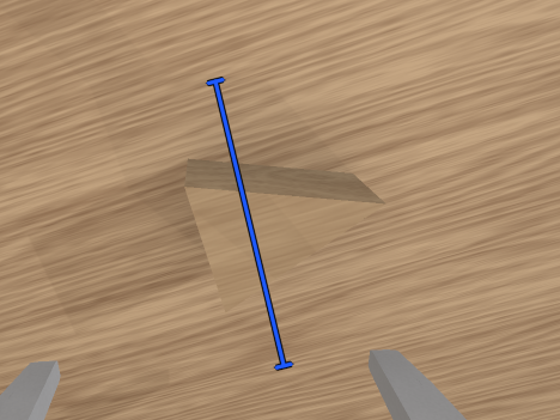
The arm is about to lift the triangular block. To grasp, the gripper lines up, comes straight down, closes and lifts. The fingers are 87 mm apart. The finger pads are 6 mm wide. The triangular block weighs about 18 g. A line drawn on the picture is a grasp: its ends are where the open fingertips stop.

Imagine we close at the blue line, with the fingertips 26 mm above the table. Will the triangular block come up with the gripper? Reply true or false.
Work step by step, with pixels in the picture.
Open fingertips: (215, 81) and (283, 365)
Way in: clear.
The fingers overlap it by 5 mm from their tips.
Width at the pads: 30 mm
Once gripped, the pads press on it about 20° from head-on.
Weight: about 18 g
Center of mass: (258, 217), 3 mm horizontally from the middle of where it's gripped
The pads can hold that.
Answer: true
